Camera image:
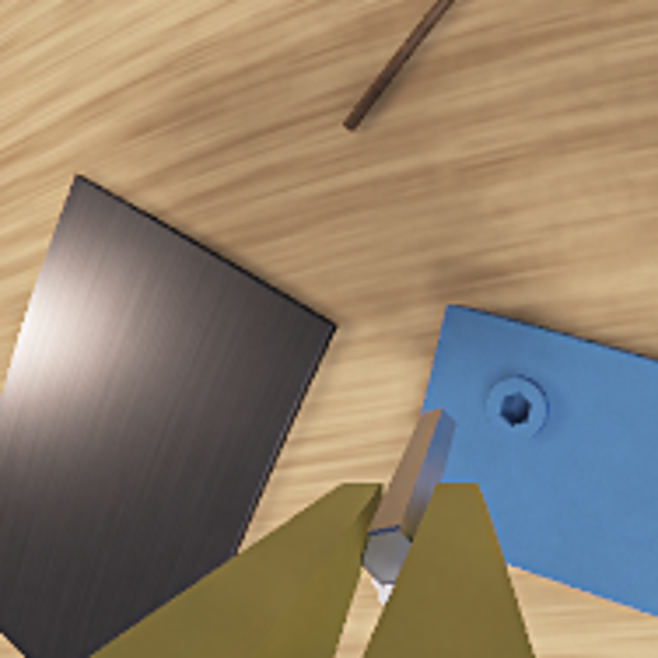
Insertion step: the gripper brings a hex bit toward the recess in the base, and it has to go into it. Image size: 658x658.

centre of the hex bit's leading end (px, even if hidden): (436, 426)
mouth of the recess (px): (514, 409)
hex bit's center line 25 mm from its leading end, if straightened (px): (385, 438)
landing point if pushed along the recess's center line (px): (515, 408)
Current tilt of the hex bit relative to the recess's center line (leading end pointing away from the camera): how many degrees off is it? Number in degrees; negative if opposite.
17
